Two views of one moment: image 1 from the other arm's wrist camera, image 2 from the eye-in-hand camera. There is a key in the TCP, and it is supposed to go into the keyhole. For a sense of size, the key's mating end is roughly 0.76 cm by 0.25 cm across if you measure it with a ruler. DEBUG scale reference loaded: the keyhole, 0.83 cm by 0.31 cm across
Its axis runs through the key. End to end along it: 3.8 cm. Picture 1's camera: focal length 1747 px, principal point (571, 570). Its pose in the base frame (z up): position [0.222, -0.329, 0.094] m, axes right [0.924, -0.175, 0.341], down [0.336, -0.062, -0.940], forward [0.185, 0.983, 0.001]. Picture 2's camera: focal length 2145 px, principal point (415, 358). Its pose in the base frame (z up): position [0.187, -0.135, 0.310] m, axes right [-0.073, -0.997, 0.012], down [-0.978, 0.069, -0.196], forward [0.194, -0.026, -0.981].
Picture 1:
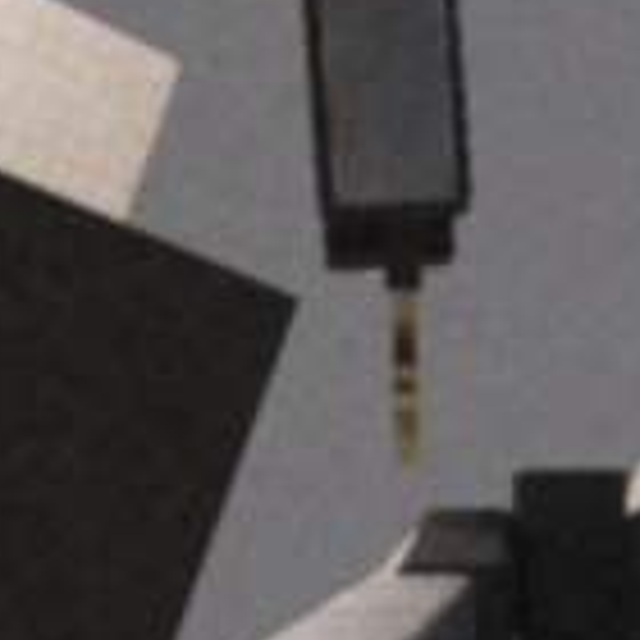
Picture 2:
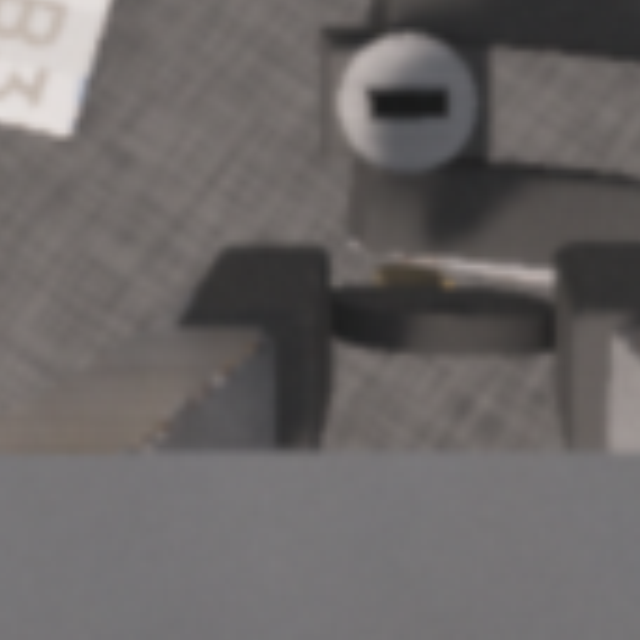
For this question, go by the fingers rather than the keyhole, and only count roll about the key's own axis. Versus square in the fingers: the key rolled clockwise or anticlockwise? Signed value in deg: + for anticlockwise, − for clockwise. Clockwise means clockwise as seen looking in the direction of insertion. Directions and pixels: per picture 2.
-4

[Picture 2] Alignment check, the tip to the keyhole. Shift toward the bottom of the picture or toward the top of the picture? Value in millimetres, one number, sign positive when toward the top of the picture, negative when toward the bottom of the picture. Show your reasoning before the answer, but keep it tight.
Tip at (407, 275), keyhole at (408, 103)
Gap along the axis ≈ 1.0 mm
Pushed straight in, it lands at (407, 274)
Its miss has a component of 171.0 px toward the bottom of the picture
Scale that way ≈ 9.91 px/mm
Offset = 171.0 / 9.91 = 17.3 mm
=> 17.3

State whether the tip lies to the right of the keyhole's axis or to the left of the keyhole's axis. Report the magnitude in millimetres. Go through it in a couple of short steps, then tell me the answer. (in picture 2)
Tip at (407, 275), keyhole at (408, 103)
Gap along the axis ≈ 1.0 mm
Pushed straight in, it lands at (407, 274)
Its miss has a component of 0.8 px to the left
Scale that way ≈ 9.93 px/mm
Offset = 0.8 / 9.93 = 0.1 mm
=> Left, 0.1 mm

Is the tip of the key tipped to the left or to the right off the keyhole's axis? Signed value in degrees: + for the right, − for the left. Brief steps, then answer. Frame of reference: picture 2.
Tip at (407, 275)
30 mm back along its center line: (445, 322)
If it were straight, that would be at (411, 322)
The difference has a component of 33.3 px to the right
At about 11.46 px/mm, that's 33.3 / 11.46 = 2.9 mm
Its rear end leans asin(2.9 / 30) = 6° that way, so its tip points to the left
=> -6
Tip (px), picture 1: (407, 463)
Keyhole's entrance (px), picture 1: (567, 469)
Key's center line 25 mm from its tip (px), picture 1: (402, 226)
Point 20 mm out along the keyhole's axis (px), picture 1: (563, 284)
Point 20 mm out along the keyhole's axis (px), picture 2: (410, 115)
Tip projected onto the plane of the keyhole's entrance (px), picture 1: (407, 472)
